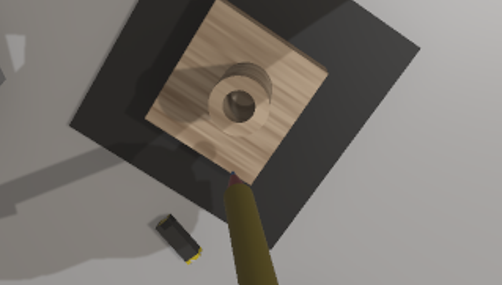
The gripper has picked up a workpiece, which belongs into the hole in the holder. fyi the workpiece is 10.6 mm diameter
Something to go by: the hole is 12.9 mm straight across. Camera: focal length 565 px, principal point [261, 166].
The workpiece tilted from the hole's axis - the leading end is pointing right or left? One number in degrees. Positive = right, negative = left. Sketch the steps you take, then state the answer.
Leading end at [232, 172]
50 mm back along its center line: [248, 239]
If it were straight, that would be at [216, 225]
The difference has a component of 34.3 px right
At about 3.28 px/mm, that's 34.3 / 3.28 = 10.5 mm
Its tail end leans asin(10.5 / 50) = 12° that way, so its leading end points left
Final answer: -12
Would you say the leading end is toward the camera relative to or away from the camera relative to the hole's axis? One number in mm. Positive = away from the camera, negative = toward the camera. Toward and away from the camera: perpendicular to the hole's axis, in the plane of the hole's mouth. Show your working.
Leading end at [232, 172], hole at [238, 106]
Gap along the axis ≈ 8.4 mm
Pushed straight in, it lands at [234, 165]
Its miss has a component of 57.1 px away from the camera
Scale that way ≈ 2.44 px/mm
Offset = 57.1 / 2.44 = 23.4 mm
Final answer: 23.4
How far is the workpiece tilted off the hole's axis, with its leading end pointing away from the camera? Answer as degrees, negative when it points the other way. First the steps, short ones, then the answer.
Leading end at [232, 172]
50 mm back along its center line: [248, 239]
If it were straight, that would be at [216, 225]
The difference has a component of 4.9 px away from the camera
At about 2.99 px/mm, that's 4.9 / 2.99 = 1.6 mm
Its tail end leans asin(1.6 / 50) = 2° that way, so its leading end points toward the camera
Final answer: -2
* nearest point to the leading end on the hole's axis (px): [236, 111]
